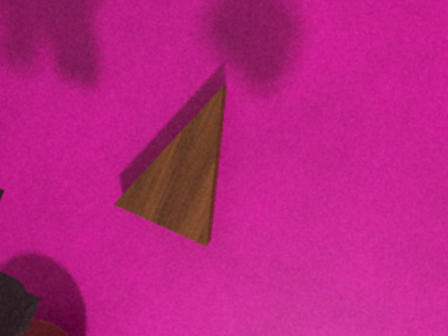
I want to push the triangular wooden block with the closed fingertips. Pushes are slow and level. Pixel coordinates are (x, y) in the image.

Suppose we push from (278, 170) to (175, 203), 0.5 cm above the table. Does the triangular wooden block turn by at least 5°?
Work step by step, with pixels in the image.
In the image, it goes mostly left.
The center of mass is at (184, 177).
The push's line passes below the center of mass.
Pushing left, below the center of mass, turns it clockwise.
Answer: Yes
